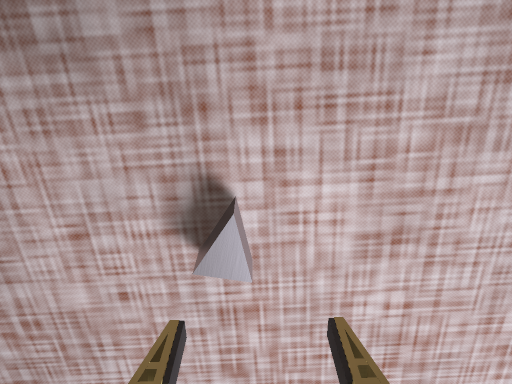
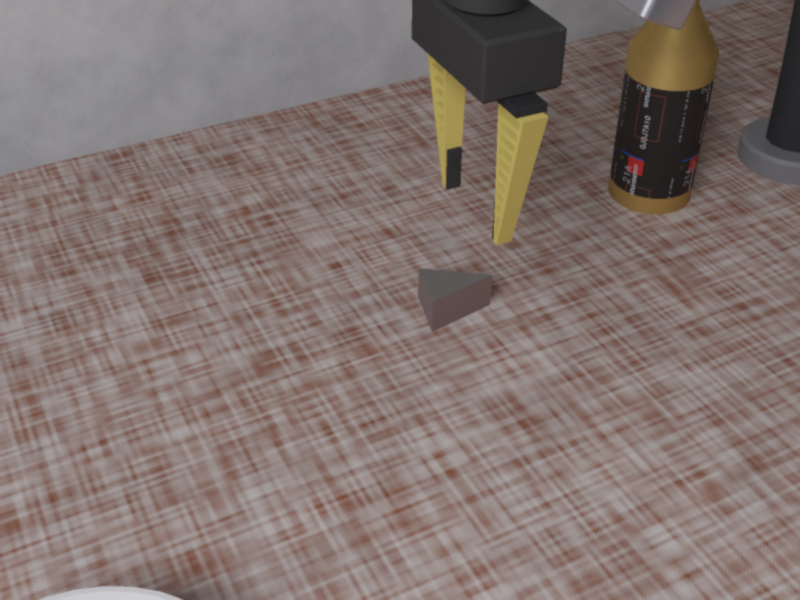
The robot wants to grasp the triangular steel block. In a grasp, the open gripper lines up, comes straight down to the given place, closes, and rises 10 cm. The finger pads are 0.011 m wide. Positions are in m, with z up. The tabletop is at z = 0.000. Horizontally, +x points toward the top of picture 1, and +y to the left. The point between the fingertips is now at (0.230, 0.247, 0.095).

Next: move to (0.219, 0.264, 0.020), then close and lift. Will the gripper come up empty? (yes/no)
no

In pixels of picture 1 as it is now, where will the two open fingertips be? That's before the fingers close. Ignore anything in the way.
(181, 255) and (276, 253)

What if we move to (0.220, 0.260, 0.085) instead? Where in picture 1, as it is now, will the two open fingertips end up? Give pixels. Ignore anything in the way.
(163, 329) and (293, 327)

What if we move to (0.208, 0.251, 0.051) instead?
(196, 299) and (302, 298)
